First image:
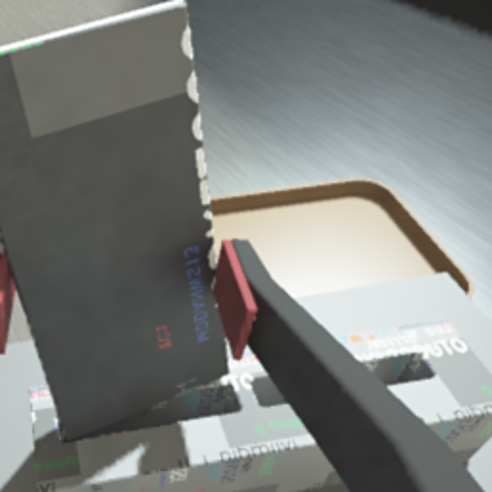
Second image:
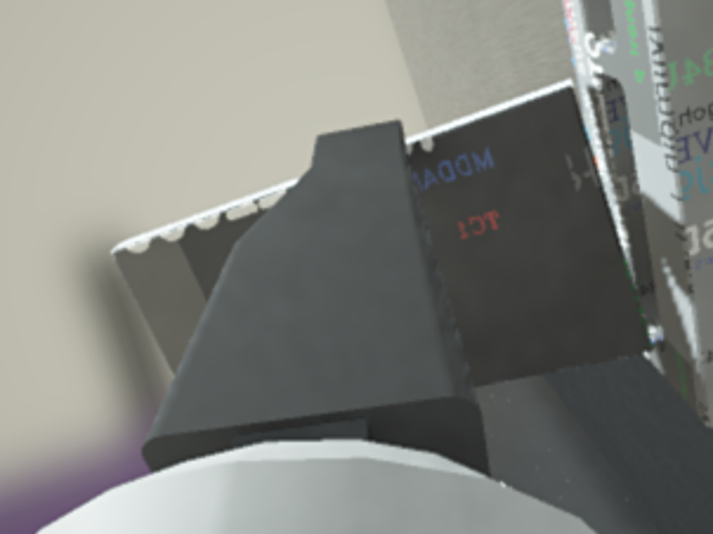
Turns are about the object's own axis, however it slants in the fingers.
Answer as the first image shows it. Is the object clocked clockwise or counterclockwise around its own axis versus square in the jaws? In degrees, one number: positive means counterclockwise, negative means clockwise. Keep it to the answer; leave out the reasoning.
18
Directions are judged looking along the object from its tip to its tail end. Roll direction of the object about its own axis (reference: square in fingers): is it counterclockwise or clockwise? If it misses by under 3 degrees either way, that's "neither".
Clockwise
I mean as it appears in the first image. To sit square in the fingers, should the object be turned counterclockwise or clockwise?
Clockwise
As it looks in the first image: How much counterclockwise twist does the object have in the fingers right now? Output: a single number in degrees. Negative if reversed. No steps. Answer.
18
